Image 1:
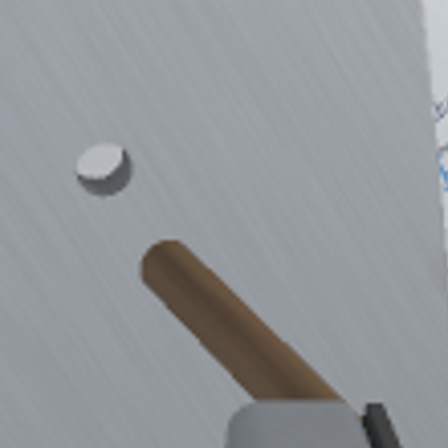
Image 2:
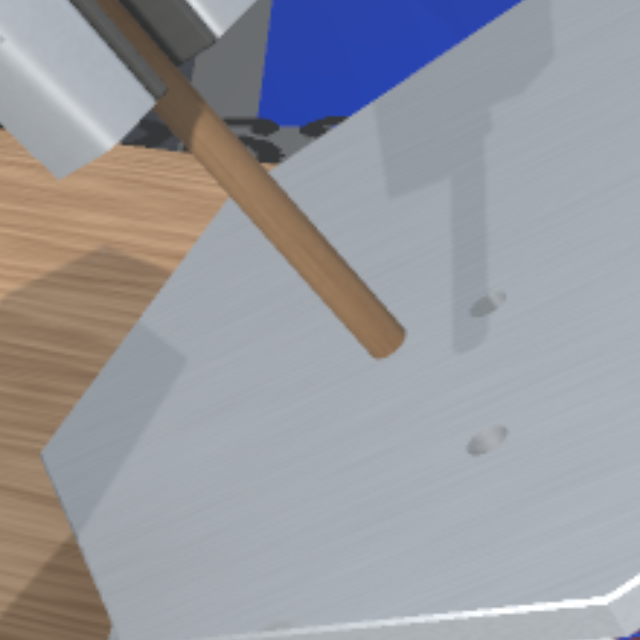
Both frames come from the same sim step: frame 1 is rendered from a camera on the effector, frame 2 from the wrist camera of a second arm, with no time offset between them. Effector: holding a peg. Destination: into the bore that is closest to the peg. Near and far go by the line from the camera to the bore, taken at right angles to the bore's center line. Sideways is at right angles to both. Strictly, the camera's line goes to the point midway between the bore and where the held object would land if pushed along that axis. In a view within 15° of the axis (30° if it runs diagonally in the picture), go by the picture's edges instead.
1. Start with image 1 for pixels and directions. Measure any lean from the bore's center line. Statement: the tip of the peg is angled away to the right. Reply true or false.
false
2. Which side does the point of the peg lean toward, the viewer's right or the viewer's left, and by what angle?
The viewer's left, 9°
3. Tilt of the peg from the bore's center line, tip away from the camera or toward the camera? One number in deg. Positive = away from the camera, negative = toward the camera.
-5
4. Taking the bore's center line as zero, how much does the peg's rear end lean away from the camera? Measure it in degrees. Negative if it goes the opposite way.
5
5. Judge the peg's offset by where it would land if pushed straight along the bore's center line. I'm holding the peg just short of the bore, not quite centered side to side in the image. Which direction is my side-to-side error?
Rightward.
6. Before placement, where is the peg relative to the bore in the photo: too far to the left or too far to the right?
It's too far to the right.
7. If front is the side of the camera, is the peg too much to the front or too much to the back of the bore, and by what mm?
Too much to the back, 2.9 mm.
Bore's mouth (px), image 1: [104, 170]
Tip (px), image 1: [166, 266]
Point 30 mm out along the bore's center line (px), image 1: [182, 325]
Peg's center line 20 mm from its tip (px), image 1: [281, 382]
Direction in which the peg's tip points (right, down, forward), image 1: [-0.18, -0.29, 0.94]
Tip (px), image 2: [388, 342]
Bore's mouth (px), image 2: [486, 440]
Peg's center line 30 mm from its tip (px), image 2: [199, 127]
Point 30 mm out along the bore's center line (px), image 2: [336, 197]
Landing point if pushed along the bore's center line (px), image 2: [459, 455]
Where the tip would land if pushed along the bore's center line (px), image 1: [130, 196]
